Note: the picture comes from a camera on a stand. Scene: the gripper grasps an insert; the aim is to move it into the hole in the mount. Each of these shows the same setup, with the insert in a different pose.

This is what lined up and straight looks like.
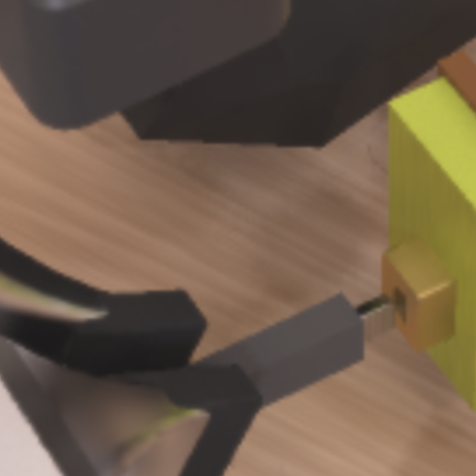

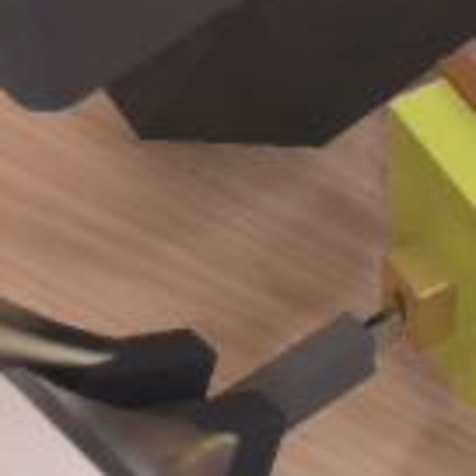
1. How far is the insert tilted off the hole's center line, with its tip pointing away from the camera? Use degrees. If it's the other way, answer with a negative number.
4
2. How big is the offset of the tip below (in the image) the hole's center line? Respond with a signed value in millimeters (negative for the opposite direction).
2
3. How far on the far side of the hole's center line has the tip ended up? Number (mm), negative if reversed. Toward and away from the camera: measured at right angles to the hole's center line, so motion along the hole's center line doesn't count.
-3

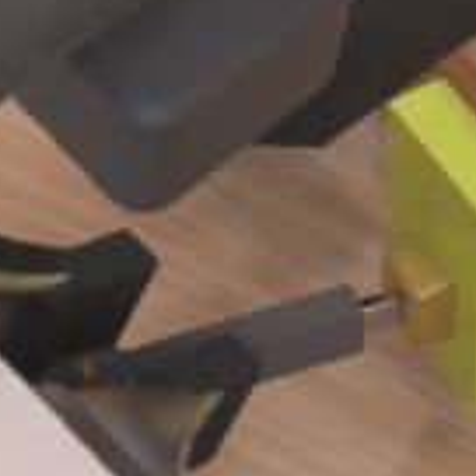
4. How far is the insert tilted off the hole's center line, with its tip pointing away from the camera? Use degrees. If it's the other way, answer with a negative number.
-7
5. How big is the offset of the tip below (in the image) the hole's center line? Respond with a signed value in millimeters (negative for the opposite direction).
0
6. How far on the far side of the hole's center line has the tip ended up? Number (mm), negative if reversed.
0

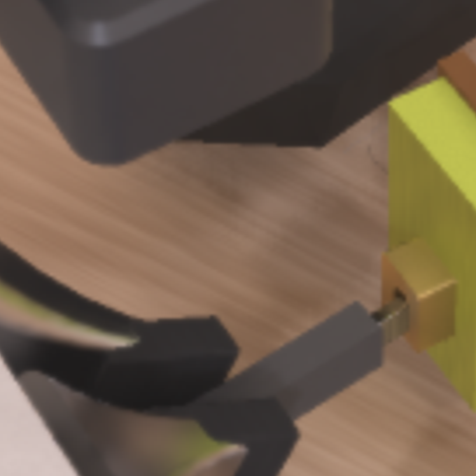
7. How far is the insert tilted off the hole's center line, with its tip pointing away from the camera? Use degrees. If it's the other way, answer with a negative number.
4
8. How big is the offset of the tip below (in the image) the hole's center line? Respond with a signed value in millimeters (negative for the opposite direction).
1
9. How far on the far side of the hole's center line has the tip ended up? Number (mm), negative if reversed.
-1

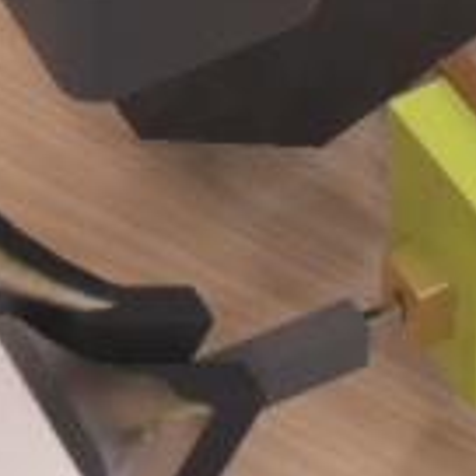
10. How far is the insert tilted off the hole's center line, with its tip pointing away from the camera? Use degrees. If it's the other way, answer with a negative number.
1
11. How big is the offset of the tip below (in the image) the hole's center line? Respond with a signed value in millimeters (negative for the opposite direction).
1
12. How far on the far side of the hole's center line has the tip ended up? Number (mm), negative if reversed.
-2

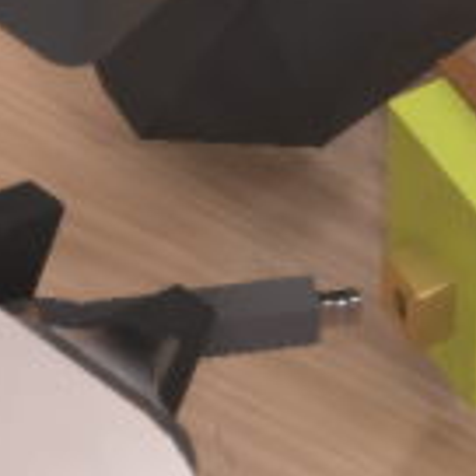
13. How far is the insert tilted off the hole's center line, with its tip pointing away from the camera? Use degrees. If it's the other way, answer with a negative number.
-12
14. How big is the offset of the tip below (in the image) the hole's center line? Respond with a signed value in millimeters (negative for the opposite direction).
-2
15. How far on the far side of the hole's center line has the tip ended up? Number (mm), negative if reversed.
-4

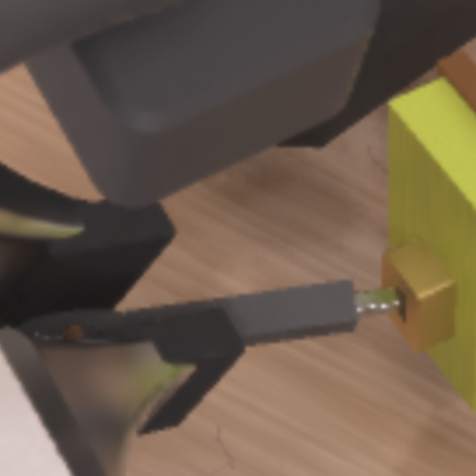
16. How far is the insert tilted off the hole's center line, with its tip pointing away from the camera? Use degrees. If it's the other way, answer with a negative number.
-12
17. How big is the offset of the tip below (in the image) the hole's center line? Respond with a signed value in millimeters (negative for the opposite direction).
-1
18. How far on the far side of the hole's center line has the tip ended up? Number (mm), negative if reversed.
-1

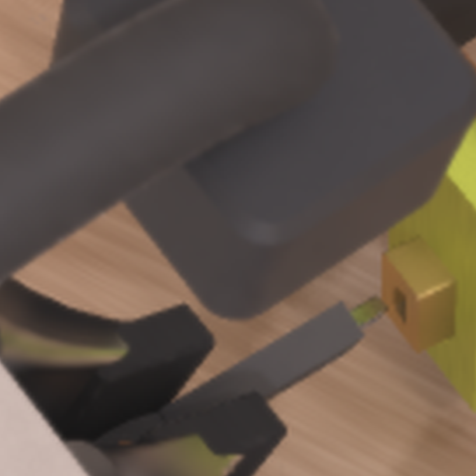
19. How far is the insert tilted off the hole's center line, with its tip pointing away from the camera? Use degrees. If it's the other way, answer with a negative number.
7
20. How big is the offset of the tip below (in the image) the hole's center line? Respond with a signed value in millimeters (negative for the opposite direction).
-1
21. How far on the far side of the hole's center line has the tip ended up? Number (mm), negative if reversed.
1
